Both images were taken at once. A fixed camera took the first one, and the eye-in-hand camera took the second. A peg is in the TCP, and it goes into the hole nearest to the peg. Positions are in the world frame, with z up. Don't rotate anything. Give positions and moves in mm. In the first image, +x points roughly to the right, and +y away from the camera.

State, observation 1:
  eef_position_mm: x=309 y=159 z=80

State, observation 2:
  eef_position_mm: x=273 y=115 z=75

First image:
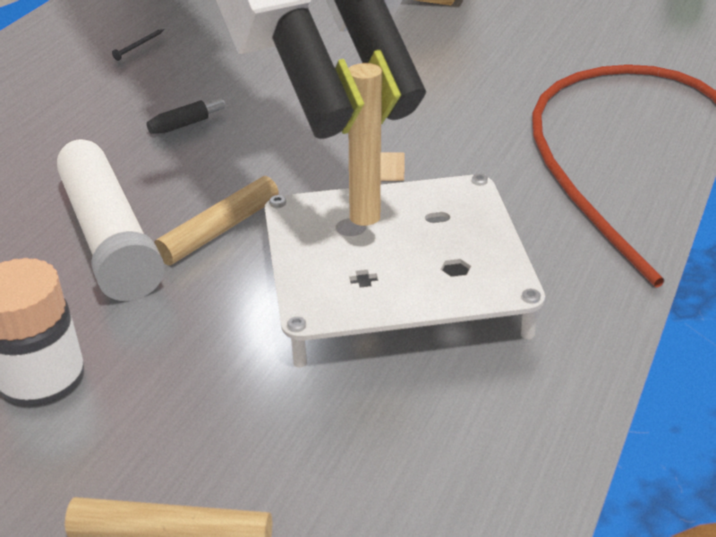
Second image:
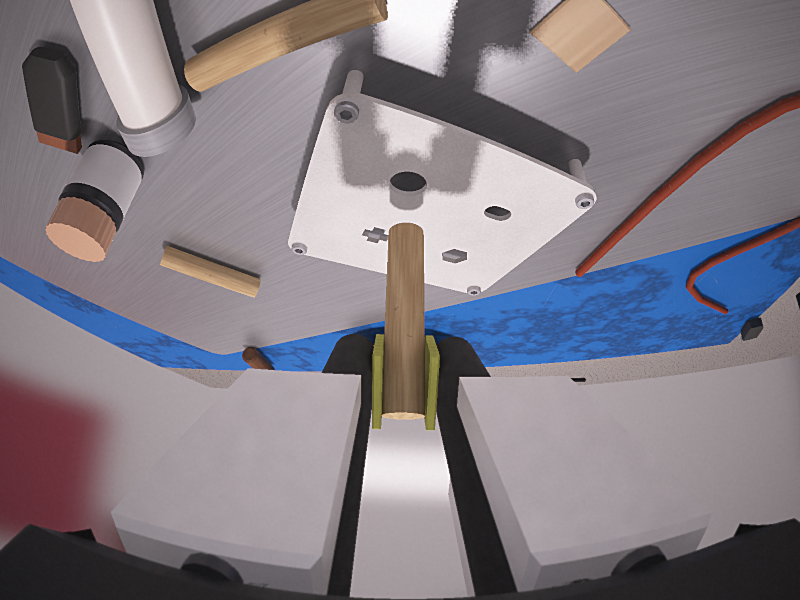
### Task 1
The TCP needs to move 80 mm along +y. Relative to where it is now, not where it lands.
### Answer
x=0 y=80 z=0
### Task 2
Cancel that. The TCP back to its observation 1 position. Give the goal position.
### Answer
x=309 y=159 z=80
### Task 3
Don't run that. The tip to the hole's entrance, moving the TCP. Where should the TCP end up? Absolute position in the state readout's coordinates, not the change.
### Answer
x=269 y=126 z=63
